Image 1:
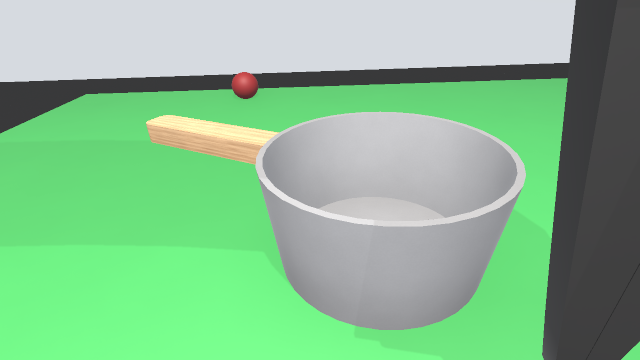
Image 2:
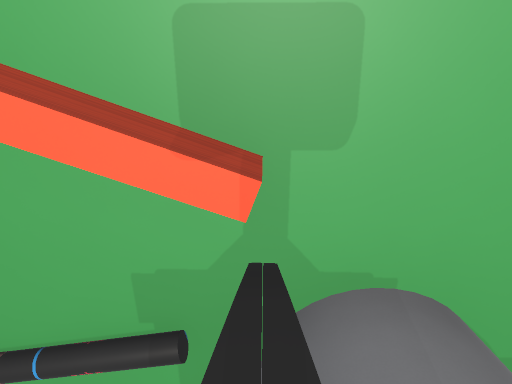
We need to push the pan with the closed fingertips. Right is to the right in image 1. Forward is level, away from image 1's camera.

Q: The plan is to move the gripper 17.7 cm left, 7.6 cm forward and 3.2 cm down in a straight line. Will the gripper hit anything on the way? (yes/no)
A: no
